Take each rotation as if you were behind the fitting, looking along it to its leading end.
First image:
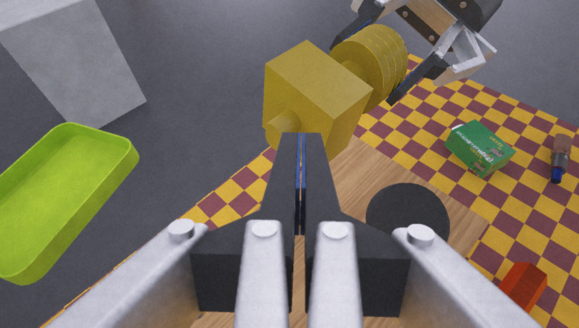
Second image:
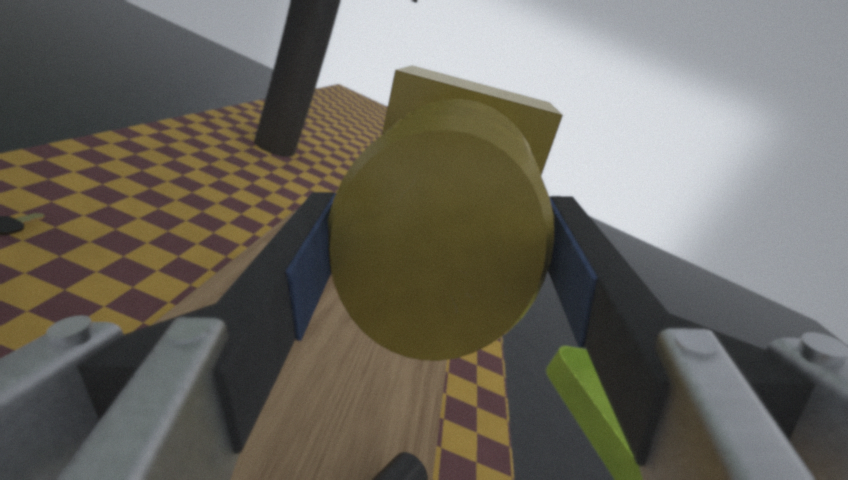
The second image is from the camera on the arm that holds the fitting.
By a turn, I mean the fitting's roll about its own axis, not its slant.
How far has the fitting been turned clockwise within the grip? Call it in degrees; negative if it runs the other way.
13
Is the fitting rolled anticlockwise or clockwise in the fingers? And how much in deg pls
13° clockwise
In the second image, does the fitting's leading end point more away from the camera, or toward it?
away
